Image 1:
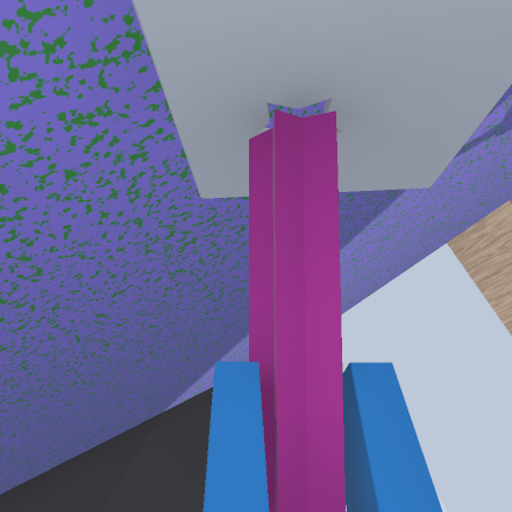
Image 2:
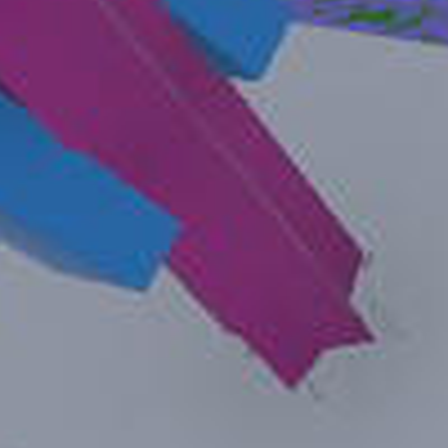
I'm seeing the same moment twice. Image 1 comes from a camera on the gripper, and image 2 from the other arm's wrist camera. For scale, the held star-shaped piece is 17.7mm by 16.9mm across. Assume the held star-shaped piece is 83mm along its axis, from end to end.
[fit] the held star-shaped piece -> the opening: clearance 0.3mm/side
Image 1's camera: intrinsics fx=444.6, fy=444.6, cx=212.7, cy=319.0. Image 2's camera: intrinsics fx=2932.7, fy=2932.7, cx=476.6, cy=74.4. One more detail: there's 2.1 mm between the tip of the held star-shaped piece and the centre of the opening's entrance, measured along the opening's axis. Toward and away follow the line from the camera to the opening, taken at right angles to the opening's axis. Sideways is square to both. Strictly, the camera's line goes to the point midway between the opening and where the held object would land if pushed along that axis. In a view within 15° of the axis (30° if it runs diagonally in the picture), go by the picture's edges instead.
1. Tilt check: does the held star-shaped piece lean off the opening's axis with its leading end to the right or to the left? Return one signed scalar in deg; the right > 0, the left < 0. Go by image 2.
-1
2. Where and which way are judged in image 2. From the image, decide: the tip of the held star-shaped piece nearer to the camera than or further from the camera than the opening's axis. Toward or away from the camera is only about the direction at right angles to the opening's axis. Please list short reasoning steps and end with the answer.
Image 2: leading end at (306, 313), opening at (322, 321)
Image 1: leading end at (296, 132), opening at (296, 126)
Let g be the gap along the axis, d the offset away from image 2's camera, and s the offset to the right in image 2
s ≈ -0.8 mm
In image 2 it looks 1.9 mm out along the axis: 0.51 g + 0.86 d = 1.9
In image 1 it looks 1.1 mm out along the axis: 0.85 g - 0.43 d + 0.32 s = 1.1
Solving: g = 2.1 mm, d = 1.0 mm
=> Further
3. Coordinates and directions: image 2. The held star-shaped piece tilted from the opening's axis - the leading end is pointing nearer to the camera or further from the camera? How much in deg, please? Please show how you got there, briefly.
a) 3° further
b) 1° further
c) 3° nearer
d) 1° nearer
If it were straight, the held star-shaped piece would be seen about 31° from end-on
It's seen about 28° from end-on
Its rear end leans 31 - 28 = 3° nearer to the camera, so its leading end points further from the camera
=> a
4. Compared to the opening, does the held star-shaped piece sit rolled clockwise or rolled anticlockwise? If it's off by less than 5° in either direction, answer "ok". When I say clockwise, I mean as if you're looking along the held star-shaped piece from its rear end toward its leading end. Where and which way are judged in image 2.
Clockwise
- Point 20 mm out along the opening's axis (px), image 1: (299, 222)
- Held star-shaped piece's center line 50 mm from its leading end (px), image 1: (299, 393)
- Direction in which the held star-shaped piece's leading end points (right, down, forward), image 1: [0.01, -0.99, 0.12]
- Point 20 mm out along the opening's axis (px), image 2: (258, 250)
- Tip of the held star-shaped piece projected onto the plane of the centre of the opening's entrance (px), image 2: (312, 320)
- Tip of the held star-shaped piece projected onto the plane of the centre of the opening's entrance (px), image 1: (296, 122)
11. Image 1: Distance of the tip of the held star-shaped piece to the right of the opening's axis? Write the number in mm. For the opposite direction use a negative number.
-0.1
